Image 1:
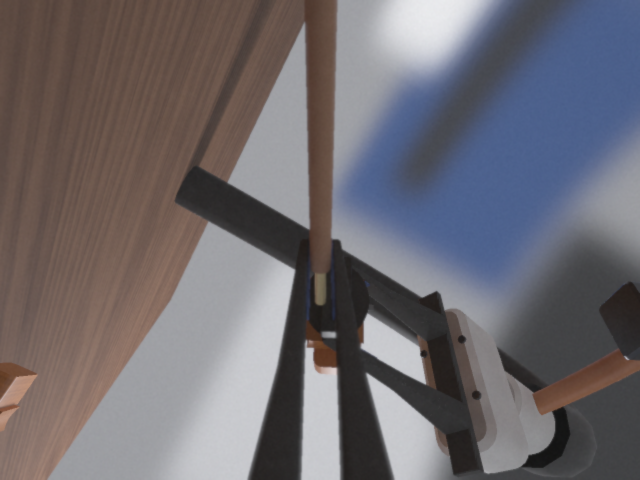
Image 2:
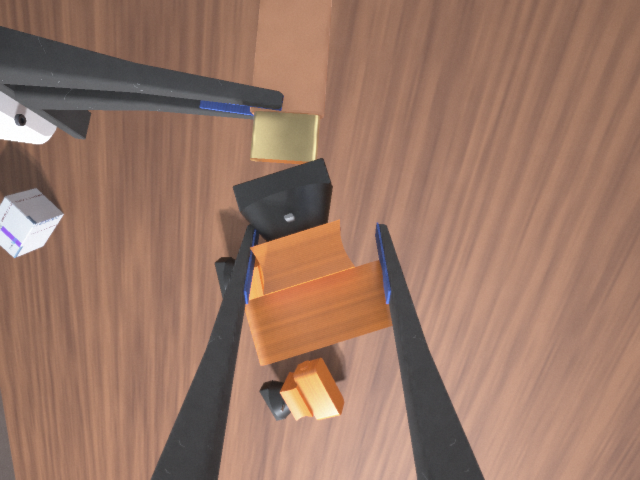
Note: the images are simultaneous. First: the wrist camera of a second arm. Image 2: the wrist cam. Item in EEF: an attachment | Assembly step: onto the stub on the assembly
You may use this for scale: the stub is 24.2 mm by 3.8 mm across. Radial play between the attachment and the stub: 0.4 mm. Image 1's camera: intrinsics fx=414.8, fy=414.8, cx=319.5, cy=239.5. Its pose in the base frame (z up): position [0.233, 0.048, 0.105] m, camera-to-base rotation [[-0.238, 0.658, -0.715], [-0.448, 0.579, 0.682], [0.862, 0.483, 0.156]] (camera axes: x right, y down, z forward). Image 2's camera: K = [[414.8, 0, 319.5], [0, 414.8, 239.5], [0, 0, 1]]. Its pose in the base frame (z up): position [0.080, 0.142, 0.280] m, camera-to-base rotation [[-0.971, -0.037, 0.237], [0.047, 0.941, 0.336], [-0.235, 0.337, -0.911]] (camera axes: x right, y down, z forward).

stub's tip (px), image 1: x=320, y=280
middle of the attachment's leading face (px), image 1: x=336, y=292
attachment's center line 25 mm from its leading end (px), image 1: x=335, y=310
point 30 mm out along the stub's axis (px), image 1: x=320, y=326
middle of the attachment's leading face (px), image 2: x=279, y=176
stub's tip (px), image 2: x=283, y=161
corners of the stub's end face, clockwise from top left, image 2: x=249, y=157, x=315, y=162, x=315, y=165, x=251, y=161
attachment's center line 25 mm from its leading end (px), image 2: x=301, y=245
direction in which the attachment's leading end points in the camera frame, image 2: [-0.30, -0.95, 0.13]
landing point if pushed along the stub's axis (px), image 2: x=281, y=155
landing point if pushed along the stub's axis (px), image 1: x=337, y=280

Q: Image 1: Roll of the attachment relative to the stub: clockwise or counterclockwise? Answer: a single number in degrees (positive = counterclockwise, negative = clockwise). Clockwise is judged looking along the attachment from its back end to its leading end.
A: 4

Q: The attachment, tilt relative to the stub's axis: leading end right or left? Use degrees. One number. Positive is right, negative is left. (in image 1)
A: 0

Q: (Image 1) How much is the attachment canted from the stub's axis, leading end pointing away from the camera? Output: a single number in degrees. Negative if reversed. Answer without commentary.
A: -21

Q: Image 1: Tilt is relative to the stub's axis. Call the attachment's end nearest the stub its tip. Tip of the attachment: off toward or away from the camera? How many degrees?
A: Toward, 21°

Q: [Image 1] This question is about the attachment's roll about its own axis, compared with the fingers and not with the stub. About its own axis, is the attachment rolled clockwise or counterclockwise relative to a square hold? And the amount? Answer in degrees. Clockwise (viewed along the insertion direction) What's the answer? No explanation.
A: 4° counterclockwise
